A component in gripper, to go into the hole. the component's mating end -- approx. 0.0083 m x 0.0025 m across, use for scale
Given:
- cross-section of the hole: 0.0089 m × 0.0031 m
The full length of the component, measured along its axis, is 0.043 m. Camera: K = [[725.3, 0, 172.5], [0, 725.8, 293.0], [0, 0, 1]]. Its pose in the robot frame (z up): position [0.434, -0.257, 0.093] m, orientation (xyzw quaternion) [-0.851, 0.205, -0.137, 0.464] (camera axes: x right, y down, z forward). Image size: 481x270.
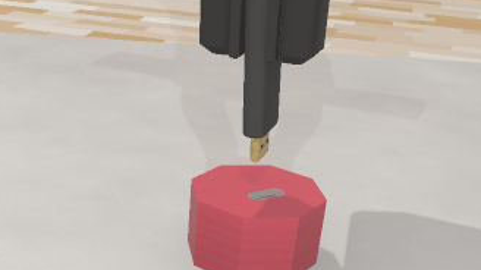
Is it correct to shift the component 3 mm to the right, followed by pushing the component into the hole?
No. Tilt the component's rear end 4 degrees to the right and 3 degrees away from the viewer, pivoting on its tip. Turn it 36 degrees clockwise, as seen from its rear end. Then make that move, and push it straight in.
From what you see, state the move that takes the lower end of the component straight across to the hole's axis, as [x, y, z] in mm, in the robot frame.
[2.1, -1.8, 0.0]
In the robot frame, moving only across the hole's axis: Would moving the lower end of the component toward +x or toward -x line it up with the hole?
+x
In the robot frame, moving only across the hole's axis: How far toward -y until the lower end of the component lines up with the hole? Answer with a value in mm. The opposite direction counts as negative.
2
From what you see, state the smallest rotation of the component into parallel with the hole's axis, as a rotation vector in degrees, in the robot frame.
[0, 5, 0]
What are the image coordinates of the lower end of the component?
(259, 155)
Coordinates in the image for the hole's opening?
(266, 194)
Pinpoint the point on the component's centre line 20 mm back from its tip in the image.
(262, 74)
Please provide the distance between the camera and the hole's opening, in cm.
18.5 cm
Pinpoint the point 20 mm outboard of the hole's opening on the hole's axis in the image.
(275, 116)
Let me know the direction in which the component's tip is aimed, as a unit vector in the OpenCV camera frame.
[0.03, 0.82, 0.57]
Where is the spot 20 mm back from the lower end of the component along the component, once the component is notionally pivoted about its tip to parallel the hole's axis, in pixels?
(268, 72)
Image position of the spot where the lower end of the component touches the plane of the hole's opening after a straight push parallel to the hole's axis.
(255, 192)
